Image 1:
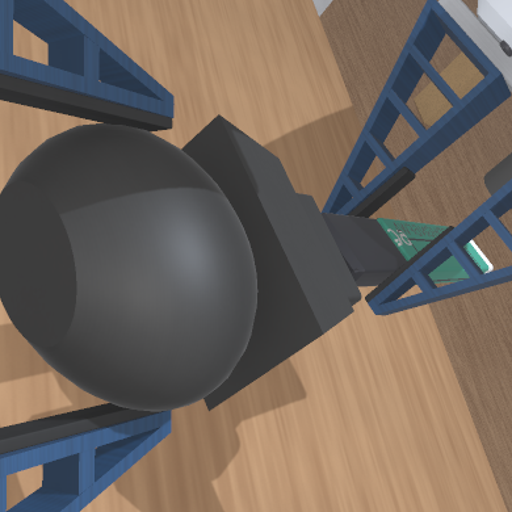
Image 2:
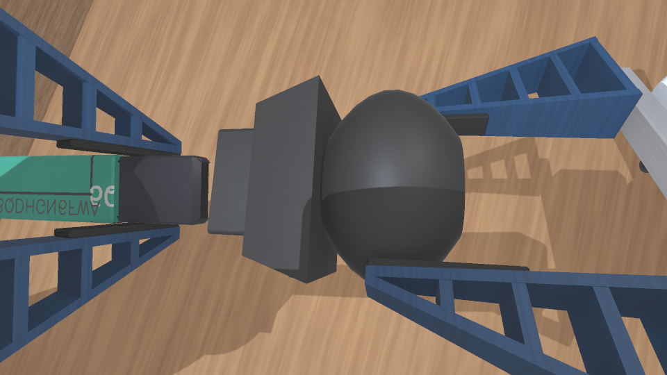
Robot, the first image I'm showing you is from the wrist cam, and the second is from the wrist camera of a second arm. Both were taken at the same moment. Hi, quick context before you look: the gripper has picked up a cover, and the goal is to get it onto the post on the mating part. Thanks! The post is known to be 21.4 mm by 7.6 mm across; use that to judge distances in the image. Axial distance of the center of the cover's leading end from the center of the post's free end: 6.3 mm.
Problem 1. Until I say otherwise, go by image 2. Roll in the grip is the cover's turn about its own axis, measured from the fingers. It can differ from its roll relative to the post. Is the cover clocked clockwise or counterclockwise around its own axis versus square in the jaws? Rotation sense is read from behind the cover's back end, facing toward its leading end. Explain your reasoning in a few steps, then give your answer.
Across its leading end, its midline runs from (223, 234) to (233, 137)
Square in the fingers, that would run from (208, 225) to (244, 151)
So it's rolled about 31° counterclockwise
Answer: counterclockwise
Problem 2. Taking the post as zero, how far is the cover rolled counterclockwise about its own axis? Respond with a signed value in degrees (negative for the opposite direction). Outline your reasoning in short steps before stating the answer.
Across its leading end, its midline runs from (223, 234) to (233, 137)
Matched to the post, that would run from (227, 234) to (229, 135)
So it's rolled about 9° clockwise
Answer: -9
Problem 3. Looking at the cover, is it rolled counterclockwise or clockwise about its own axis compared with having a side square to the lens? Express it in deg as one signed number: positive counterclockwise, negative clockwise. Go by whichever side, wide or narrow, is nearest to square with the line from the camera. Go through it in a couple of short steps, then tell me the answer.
Across its leading end, its midline runs from (223, 234) to (233, 137)
Square to the camera, that would run from (228, 234) to (228, 135)
So it's rolled about 10° clockwise
Answer: -10
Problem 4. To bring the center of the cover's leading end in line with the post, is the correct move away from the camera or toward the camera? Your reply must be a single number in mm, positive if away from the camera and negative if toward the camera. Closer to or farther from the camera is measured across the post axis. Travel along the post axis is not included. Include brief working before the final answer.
Image 2: leading end at (228, 184), post at (204, 190)
Image 1: leading end at (312, 262), post at (331, 249)
Let g be the gap along the axis, d the offset away from image 2's camera, and s the offset downward in image 2
s ≈ -1.8 mm
In image 2 it looks 7.0 mm out along the axis: 0.82 g + 0.57 d + 0.01 s = 7.0
In image 1 it looks 3.5 mm across the axis (down is positive): 0.68 d - 0.74 s = 3.5
Solving: g = 6.3 mm, d = 3.2 mm
Answer: -3.2
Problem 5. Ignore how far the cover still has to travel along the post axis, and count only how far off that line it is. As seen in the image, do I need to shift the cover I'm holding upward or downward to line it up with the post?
downward
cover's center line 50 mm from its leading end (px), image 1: (142, 262)
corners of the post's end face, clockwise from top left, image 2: (199, 158), (210, 160), (209, 220), (198, 222)
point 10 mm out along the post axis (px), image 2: (233, 190)
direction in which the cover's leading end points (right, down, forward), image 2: [-0.98, -0.01, 0.22]
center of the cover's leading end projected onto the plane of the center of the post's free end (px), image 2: (210, 184)
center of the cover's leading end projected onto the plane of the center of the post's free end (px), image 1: (327, 262)
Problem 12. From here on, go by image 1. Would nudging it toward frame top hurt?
No
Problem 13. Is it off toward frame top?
No
